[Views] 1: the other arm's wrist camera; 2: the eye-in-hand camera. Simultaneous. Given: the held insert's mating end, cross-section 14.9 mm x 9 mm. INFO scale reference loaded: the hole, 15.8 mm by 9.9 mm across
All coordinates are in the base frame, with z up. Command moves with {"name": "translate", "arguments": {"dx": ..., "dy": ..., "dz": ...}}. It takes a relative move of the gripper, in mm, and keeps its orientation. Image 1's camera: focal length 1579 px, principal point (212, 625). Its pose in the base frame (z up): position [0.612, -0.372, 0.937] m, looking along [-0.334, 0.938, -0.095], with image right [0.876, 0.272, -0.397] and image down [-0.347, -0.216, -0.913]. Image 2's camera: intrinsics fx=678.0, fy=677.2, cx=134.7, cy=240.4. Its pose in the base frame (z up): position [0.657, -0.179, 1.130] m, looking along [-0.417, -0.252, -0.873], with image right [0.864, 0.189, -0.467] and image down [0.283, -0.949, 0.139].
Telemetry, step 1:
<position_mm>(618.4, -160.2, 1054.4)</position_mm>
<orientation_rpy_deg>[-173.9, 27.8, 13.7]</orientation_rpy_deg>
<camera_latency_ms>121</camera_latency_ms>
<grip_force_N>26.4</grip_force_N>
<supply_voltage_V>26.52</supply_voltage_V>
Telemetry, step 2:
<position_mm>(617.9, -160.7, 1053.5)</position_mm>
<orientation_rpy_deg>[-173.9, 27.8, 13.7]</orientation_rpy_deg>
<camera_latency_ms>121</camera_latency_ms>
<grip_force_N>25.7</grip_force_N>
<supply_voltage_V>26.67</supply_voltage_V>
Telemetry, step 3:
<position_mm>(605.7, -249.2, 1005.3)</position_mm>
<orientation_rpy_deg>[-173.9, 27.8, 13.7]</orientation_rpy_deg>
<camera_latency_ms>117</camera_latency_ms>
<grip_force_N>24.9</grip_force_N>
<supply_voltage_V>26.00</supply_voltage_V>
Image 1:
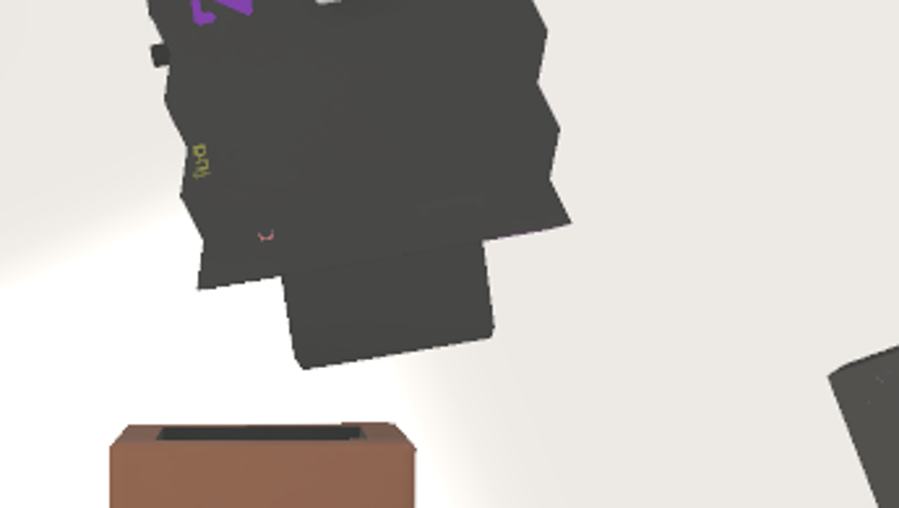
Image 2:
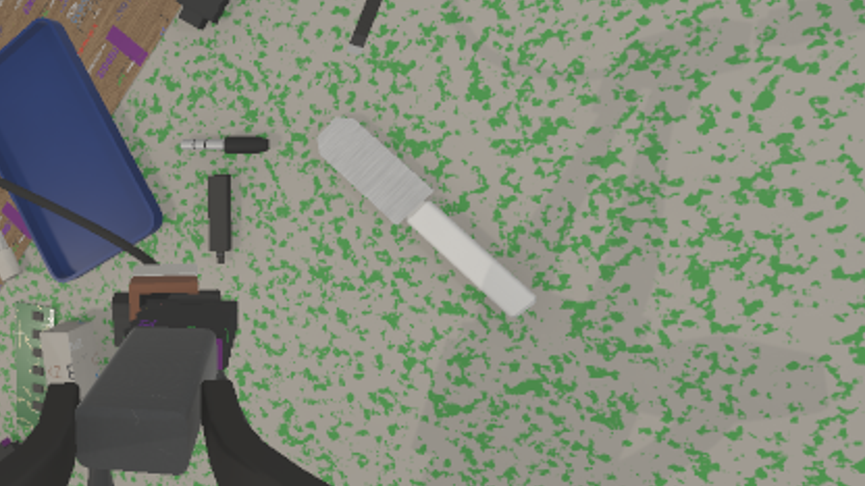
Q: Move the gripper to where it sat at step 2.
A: {"name": "translate", "arguments": {"dx": 12.2, "dy": 88.5, "dz": 48.2}}
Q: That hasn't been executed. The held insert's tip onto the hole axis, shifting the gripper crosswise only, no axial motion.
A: {"name": "translate", "arguments": {"dx": -8.5, "dy": -4.4, "dz": 3.8}}
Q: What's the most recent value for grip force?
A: 24.9 N
